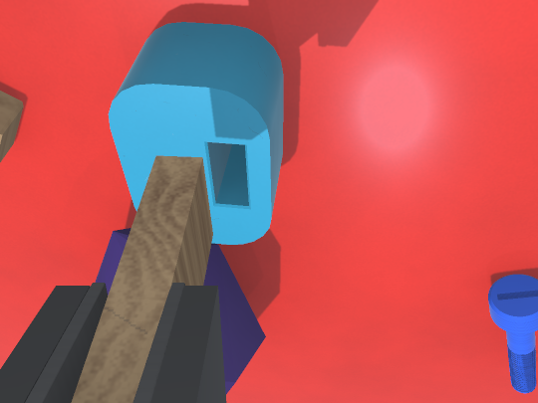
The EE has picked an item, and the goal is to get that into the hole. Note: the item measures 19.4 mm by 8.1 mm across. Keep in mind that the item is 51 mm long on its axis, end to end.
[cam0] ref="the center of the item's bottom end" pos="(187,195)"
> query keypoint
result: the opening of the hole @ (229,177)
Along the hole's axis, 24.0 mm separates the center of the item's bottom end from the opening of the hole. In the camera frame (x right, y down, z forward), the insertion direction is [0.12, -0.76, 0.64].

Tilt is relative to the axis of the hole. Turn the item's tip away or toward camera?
toward
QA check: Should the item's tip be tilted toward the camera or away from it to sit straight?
The tip should be tilted 3° toward the camera.
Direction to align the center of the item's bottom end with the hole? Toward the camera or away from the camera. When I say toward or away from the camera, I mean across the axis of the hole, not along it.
Away
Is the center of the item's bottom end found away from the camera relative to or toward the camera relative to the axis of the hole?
Toward
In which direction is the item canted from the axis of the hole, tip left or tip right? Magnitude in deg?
Left, 3°
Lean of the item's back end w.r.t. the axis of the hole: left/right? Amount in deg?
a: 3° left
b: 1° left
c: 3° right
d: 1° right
c
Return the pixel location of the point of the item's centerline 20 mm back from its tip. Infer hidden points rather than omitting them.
(165,280)
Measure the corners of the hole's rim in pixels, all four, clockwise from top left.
(206,143), (244,146), (248,207), (215,204)
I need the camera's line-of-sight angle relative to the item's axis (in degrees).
45°
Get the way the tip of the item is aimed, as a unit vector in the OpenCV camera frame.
[0.05, -0.74, 0.67]
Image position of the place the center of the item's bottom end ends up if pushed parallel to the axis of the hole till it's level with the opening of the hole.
(213,117)
